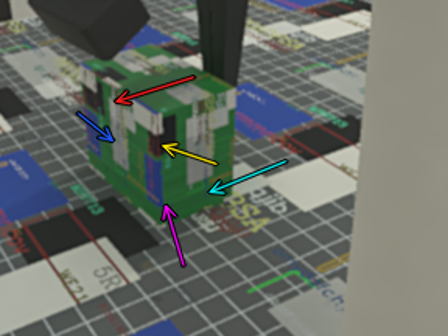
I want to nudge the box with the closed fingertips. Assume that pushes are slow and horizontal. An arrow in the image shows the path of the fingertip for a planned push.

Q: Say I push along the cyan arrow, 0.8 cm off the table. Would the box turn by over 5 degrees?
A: Yes.
